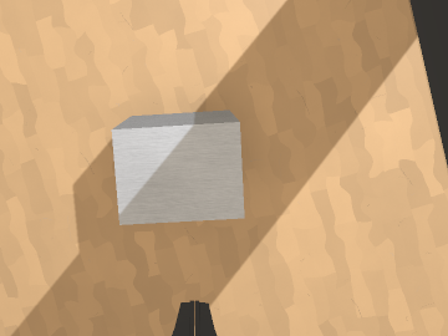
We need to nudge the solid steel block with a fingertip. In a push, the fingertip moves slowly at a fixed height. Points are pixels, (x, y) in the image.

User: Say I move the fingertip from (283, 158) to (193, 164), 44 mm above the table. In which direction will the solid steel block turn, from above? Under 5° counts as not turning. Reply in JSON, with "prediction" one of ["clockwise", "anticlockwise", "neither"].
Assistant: {"prediction": "neither"}
